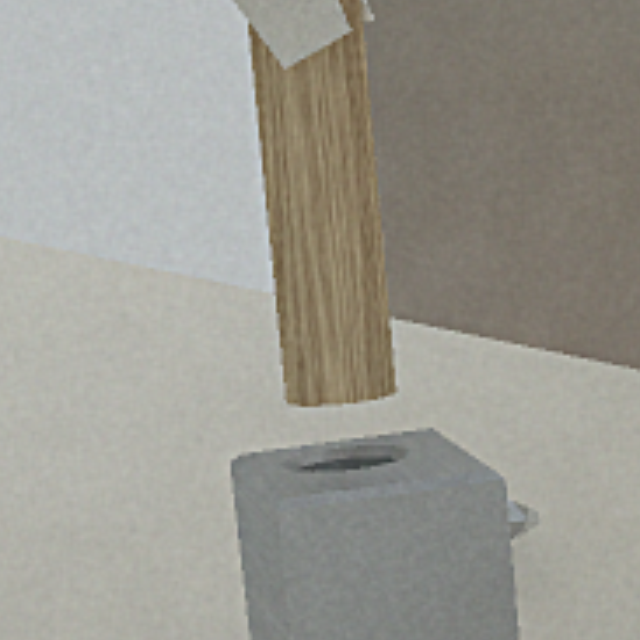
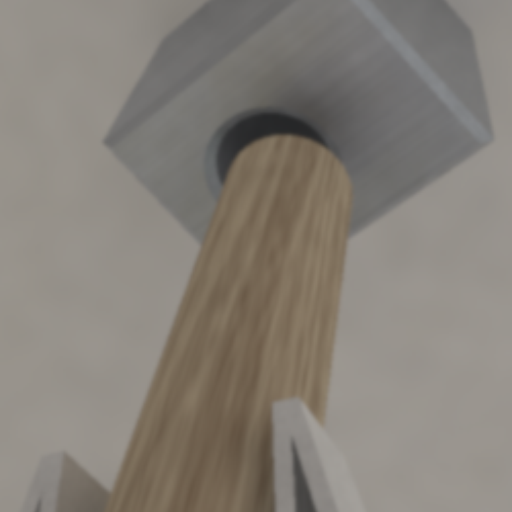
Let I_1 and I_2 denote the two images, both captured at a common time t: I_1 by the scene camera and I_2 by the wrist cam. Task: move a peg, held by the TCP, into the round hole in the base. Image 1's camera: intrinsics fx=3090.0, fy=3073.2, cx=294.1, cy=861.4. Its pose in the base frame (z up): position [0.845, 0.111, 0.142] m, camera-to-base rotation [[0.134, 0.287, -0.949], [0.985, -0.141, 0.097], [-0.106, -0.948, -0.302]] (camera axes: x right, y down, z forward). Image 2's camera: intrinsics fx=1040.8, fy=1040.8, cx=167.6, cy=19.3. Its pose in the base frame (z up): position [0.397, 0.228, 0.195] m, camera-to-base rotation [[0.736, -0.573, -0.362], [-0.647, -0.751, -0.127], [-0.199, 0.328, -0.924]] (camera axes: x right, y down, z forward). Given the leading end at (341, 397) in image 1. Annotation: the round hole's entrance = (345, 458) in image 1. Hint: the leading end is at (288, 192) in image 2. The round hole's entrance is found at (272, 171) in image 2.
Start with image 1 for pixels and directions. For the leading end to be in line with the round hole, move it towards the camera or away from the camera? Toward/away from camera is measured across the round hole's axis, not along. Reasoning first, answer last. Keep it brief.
Image 1: leading end at (341, 397), round hole at (345, 458)
Image 2: leading end at (288, 192), round hole at (272, 171)
Let g be the gap along the axis, d the offset away from image 1's camera, and s the offset to the right in image 1
s ≈ 0.3 mm
In image 1 it looks 10.1 mm out along the axis: 0.98 g + 0.18 d = 10.1
In image 2 it looks 2.9 mm across the axis (right is positive): -0.73 d - 0.68 s = 2.9
Solving: g = 11.1 mm, d = -4.3 mm
=> away

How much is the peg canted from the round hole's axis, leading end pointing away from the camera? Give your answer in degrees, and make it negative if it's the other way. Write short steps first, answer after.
If it were straight, the peg would be seen about 81° from end-on
It's seen about 83° from end-on
Its rear end leans 83 - 81 = 2° away from the camera, so its leading end points towards the camera
=> -2

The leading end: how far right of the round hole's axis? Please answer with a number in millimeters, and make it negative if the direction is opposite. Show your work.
Leading end at (341, 397), round hole at (345, 458)
Gap along the axis ≈ 11.0 mm
Pushed straight in, it lands at (348, 462)
Its miss has a component of 1.9 px right
Scale that way ≈ 6.02 px/mm
Offset = 1.9 / 6.02 = 0.3 mm
=> 0.3
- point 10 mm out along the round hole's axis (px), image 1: (339, 399)
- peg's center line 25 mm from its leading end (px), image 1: (326, 244)
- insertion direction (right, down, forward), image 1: [0.11, 0.95, 0.30]
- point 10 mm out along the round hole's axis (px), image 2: (265, 202)
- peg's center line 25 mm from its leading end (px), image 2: (264, 292)
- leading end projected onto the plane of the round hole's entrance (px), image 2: (295, 157)
